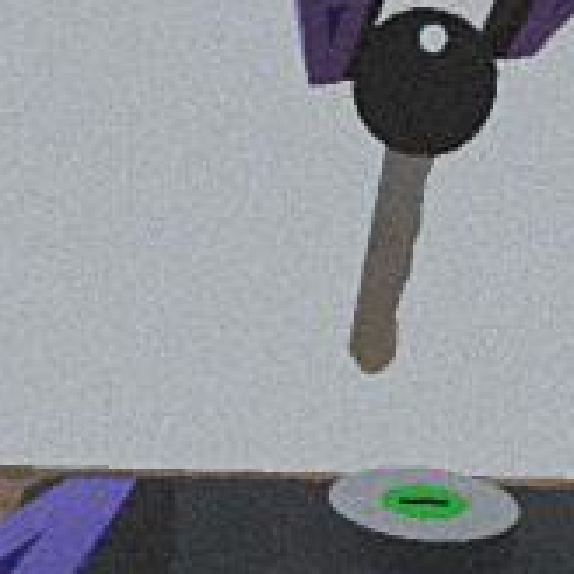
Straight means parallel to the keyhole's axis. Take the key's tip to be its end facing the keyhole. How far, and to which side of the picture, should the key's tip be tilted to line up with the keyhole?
5° to the right

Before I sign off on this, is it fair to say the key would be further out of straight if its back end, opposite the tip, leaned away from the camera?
Yes

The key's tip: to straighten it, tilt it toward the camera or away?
Away, by 8°.

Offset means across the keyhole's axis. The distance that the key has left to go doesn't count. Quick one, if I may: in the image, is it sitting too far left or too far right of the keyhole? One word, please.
left

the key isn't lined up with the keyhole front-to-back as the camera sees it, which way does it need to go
back, away from the camera

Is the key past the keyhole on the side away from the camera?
No

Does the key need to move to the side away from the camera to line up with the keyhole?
Yes
